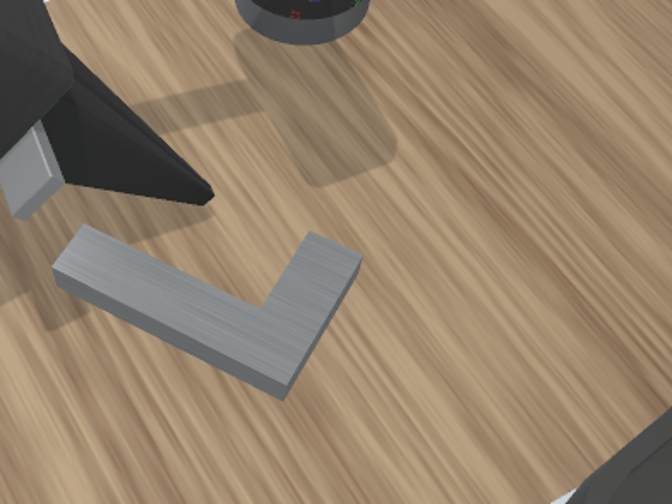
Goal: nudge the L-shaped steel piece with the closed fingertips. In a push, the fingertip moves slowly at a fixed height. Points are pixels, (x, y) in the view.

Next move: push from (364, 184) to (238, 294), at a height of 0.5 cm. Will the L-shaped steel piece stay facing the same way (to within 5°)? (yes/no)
yes
